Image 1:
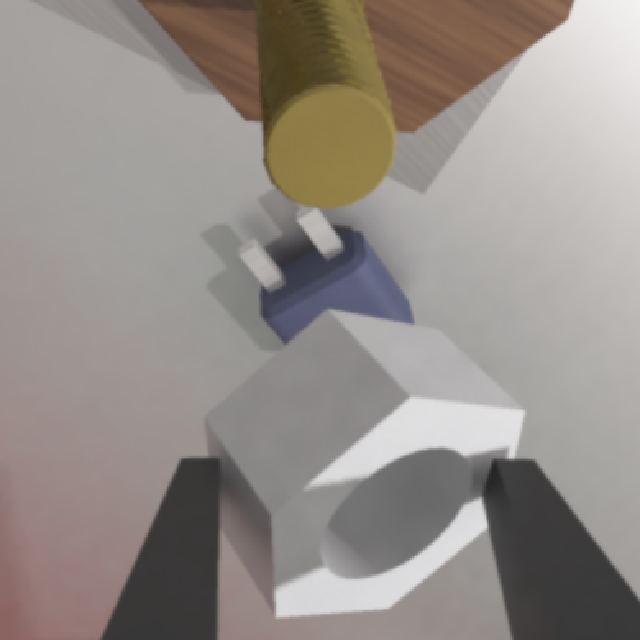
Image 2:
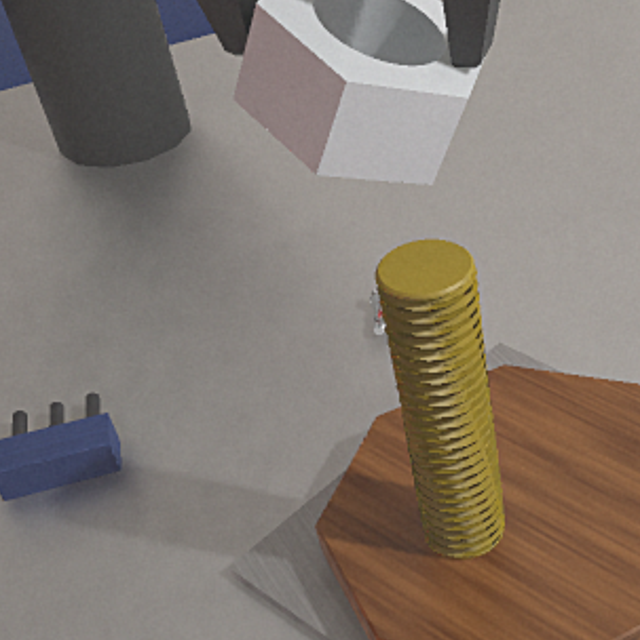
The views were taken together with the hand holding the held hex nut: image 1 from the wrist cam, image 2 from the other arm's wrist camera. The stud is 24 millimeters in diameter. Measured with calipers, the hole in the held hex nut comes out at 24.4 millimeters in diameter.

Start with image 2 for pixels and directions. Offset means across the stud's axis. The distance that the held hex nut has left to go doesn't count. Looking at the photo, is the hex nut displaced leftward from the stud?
Yes

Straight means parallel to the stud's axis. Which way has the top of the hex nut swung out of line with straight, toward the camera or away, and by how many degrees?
Toward the camera, 9°

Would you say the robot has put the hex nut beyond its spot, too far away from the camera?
No

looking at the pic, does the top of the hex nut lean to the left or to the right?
right
